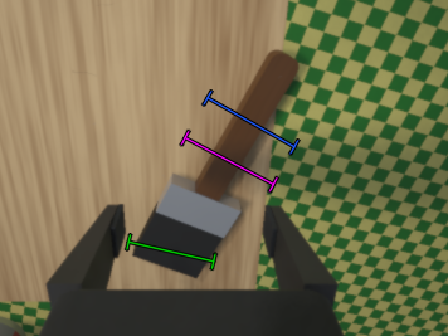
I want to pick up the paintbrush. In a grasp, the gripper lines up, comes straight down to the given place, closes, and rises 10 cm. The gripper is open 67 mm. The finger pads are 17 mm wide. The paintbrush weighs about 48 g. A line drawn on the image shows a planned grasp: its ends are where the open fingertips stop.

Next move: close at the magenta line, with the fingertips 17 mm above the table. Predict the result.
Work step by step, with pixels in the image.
Open fingertips: (185, 137) and (273, 184)
Way in: clear.
Between the pads: nothing. They close 5 mm short of it.
Answer: The fingers miss it, and close on air.
